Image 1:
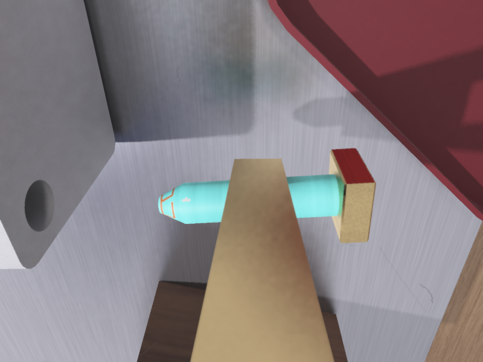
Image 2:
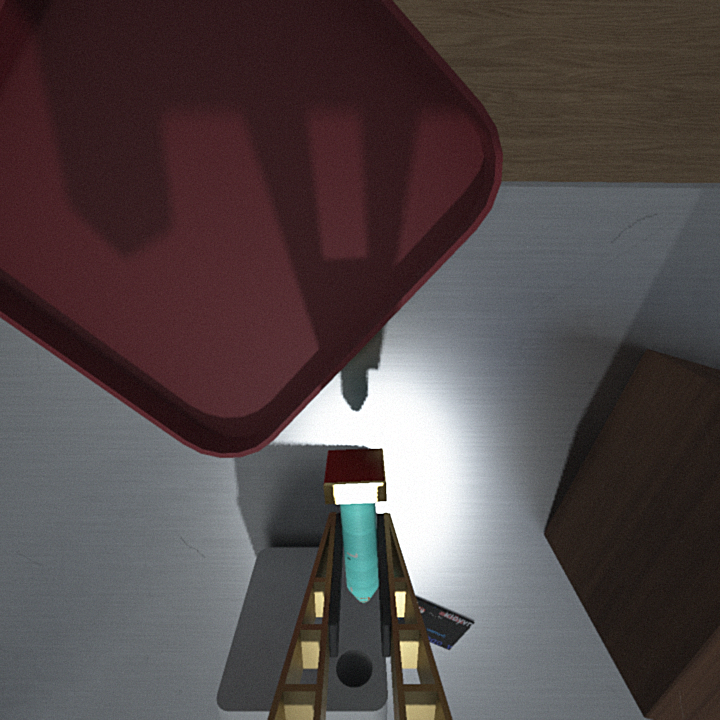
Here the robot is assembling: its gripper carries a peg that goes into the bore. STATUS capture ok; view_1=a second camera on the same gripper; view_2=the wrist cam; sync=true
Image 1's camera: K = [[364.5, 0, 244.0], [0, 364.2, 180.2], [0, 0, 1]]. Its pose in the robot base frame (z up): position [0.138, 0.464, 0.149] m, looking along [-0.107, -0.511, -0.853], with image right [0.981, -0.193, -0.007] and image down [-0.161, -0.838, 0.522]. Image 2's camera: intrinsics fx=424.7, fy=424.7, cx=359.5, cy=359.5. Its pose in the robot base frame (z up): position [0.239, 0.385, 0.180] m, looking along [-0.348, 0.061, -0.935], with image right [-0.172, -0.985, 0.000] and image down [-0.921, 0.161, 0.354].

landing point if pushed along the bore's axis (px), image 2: [363, 655]
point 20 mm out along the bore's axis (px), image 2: [354, 631]
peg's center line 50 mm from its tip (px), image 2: [356, 486]
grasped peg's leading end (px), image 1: [160, 204]
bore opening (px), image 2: [354, 667]
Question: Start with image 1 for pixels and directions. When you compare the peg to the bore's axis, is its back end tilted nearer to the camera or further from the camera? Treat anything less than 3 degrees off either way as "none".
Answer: none
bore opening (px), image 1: [40, 205]
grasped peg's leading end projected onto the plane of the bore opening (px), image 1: [52, 206]
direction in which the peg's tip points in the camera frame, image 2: [0.05, 0.93, 0.35]
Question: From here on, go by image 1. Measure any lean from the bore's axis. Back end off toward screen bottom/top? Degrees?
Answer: Toward screen top, 2°
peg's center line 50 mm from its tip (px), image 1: [331, 195]
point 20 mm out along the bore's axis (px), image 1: [111, 204]
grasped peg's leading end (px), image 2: [363, 596]
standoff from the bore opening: 32.2 mm
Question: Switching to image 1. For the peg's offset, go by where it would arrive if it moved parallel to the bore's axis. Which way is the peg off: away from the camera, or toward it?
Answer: away
